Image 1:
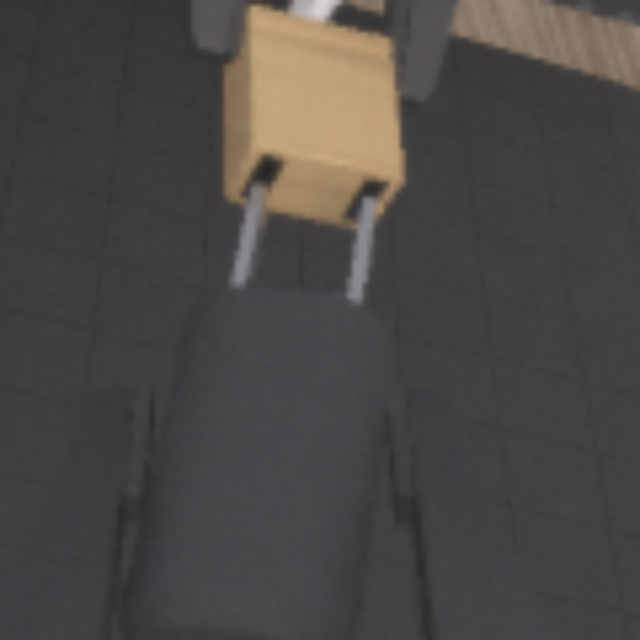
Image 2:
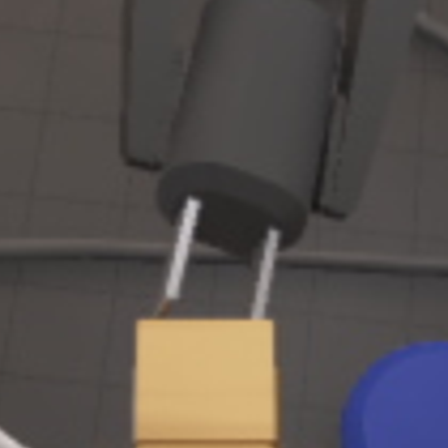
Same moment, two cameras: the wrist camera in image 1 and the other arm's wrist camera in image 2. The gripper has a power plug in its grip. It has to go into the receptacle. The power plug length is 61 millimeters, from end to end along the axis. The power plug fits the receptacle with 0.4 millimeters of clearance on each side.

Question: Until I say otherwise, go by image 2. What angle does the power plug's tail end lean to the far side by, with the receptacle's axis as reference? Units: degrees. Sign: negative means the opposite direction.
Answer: 0
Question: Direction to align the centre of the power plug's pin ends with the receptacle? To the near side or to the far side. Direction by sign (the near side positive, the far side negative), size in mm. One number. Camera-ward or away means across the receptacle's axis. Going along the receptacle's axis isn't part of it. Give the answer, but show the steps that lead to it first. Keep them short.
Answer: Image 2: tip at (205, 324), receptacle at (204, 340)
Image 1: tip at (314, 207), receptacle at (314, 190)
Let g be the gap along the axis, d the offset away from image 2's camera, and s the offset to the right in image 2
s ≈ 0.1 mm
In image 2 it looks 2.2 mm out along the axis: 0.83 g - 0.56 d = 2.2
In image 1 it looks 2.0 mm out along the axis: 0.76 g + 0.6 d - 0.26 s = 2.0
Solving: g = 2.7 mm, d = 0.0 mm
=> 0.0
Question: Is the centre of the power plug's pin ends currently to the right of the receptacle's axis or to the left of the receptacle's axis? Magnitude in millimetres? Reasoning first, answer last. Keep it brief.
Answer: Tip at (205, 324), receptacle at (204, 340)
Gap along the axis ≈ 2.6 mm
Pushed straight in, it lands at (205, 340)
Its miss has a component of 0.6 px right
Scale that way ≈ 7.16 px/mm
Offset = 0.6 / 7.16 = 0.1 mm
=> right, 0.1 mm
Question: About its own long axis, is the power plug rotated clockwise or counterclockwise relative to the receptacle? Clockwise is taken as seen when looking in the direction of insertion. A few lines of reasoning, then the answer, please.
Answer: Across its tip, its midline runs from (158, 307) to (251, 341)
Matched to the receptacle, that would run from (155, 317) to (255, 332)
So it's rolled about 20° counterclockwise
=> counterclockwise
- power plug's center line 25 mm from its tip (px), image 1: (283, 375)
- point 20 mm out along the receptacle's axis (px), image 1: (321, 328)
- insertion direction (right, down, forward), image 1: [-0.02, -0.82, 0.58]
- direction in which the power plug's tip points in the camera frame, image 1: [0.14, -0.77, 0.62]
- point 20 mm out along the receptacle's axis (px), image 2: (204, 226)
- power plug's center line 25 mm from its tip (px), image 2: (235, 188)
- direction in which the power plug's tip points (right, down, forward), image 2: [-0.18, 0.85, -0.49]
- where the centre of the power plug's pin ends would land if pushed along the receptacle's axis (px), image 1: (313, 190)
